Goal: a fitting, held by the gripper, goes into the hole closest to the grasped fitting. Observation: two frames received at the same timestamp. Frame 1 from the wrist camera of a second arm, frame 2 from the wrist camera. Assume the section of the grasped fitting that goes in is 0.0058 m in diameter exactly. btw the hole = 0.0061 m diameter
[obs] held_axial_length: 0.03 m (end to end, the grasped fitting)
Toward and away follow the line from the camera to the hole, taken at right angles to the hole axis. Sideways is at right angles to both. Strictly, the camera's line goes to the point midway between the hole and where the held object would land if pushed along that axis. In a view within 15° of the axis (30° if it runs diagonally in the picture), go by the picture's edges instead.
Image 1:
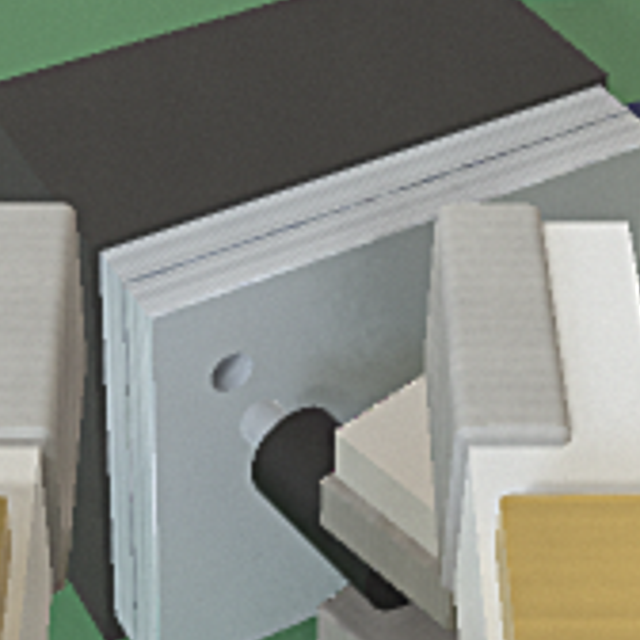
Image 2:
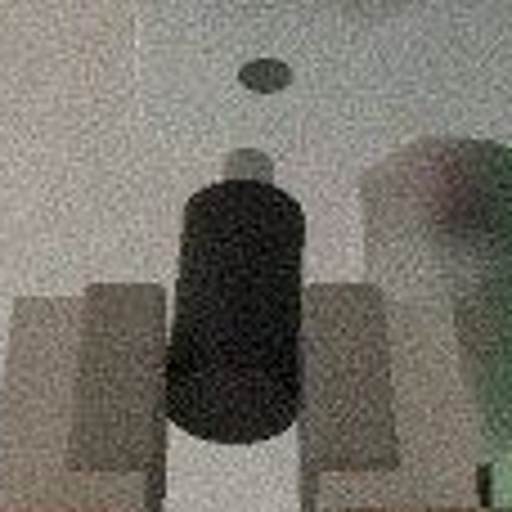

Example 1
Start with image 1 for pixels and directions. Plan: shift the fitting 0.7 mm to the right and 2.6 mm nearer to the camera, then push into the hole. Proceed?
No. That move goes the wrong way. Tilt the fitting's back end 6.7° to the left, pivoting on its tip. Shift the fitting 0.7 mm to the right and 2.6 mm further from the camera. Then slide it straight in.
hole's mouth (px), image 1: (231, 372)
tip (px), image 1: (259, 418)
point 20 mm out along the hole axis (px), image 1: (309, 474)
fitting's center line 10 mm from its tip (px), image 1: (306, 464)
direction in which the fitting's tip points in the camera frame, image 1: [-0.59, -0.39, 0.71]
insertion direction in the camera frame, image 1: [-0.50, -0.46, 0.73]
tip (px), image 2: (247, 165)
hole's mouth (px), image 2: (266, 76)
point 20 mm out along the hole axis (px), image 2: (267, 231)
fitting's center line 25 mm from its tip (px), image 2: (233, 363)
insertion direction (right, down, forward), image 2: [-0.02, -0.78, 0.62]
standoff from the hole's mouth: 10.6 mm
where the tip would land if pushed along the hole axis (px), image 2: (247, 86)
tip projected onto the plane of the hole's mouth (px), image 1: (219, 365)
